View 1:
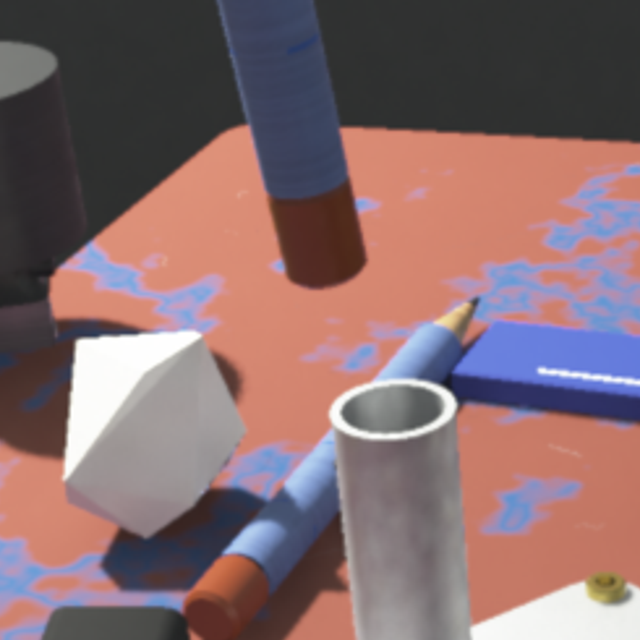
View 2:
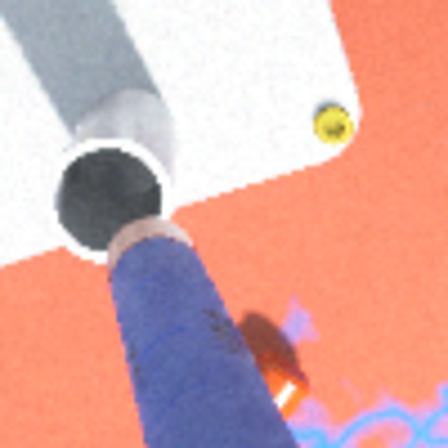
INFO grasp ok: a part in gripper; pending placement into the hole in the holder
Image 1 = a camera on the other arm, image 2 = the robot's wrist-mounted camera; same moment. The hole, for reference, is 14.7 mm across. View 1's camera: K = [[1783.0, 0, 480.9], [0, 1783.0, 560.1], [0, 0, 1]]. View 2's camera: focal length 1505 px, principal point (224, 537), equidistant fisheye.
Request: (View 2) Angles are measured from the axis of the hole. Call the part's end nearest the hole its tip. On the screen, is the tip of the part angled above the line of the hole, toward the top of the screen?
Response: No

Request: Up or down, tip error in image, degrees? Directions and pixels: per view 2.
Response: Down 2°

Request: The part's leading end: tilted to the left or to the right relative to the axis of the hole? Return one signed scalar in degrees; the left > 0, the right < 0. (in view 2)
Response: 6

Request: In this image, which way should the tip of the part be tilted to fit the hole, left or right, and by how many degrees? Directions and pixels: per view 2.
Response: Right, 6 degrees

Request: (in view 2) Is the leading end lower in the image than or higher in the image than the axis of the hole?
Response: lower

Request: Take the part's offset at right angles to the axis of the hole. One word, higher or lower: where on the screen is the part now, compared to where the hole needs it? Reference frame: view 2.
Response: lower

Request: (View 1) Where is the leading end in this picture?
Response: (327, 272)

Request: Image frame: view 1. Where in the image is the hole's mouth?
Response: (393, 408)

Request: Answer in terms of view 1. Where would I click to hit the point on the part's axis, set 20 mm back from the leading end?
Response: (295, 131)

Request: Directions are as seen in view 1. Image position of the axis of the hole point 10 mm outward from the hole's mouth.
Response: (387, 342)

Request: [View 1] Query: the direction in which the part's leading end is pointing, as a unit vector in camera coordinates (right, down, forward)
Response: [0.15, 0.80, 0.59]

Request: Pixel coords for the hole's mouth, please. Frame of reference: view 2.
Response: (108, 200)

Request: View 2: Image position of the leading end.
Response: (150, 261)

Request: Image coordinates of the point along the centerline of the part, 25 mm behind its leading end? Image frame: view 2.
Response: (168, 309)

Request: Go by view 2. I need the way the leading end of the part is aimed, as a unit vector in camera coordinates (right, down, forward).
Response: [-0.12, -0.38, 0.92]

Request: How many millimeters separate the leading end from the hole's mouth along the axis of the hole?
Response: 19.8 mm

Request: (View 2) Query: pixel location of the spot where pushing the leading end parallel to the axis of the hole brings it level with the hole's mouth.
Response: (156, 226)

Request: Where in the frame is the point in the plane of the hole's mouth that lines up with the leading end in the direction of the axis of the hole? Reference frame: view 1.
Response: (342, 405)
